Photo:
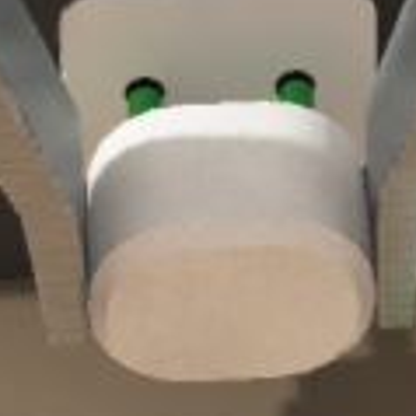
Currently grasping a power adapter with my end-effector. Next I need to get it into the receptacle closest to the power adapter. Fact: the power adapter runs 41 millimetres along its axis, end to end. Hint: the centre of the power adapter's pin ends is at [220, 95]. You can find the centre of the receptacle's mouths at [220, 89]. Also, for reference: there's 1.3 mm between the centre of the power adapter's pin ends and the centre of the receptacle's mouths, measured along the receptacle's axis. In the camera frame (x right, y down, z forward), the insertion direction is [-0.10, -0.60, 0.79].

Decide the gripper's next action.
It's lined up and straight, so push it straight in.
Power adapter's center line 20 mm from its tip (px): [226, 197]
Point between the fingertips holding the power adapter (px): [230, 278]
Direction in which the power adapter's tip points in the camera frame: [-0.10, -0.60, 0.79]
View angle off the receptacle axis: 38 deg
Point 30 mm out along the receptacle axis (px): [229, 246]
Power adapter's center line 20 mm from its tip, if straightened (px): [226, 197]
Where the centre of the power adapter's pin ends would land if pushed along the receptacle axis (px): [220, 89]
